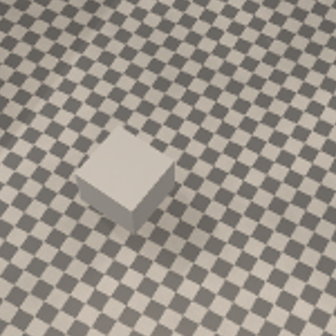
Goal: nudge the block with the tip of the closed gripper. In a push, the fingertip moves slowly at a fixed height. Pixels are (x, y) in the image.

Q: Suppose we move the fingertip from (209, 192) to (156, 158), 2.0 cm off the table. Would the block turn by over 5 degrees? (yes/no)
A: yes
